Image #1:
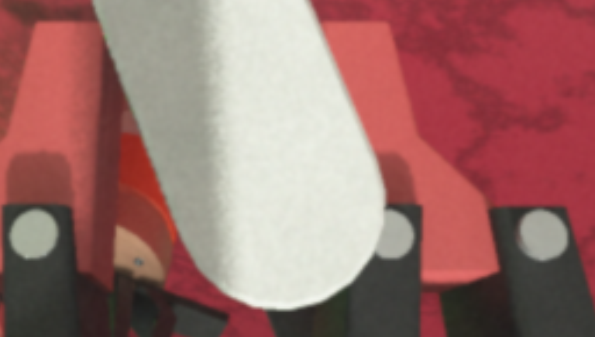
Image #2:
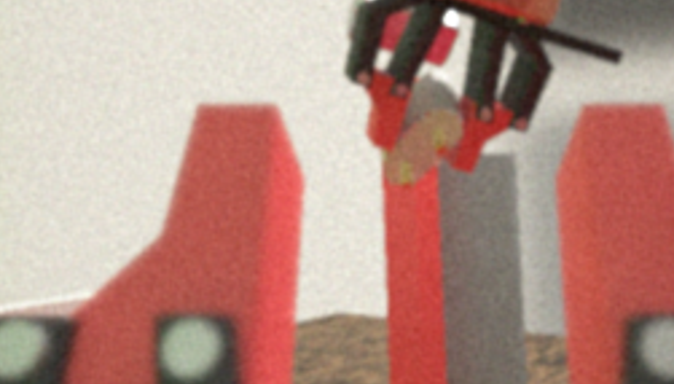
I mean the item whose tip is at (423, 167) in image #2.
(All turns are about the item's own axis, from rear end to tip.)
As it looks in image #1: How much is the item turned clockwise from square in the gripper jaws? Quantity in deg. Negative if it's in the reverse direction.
-22

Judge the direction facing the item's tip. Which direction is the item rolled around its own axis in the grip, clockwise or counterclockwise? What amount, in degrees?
clockwise, 22 deg
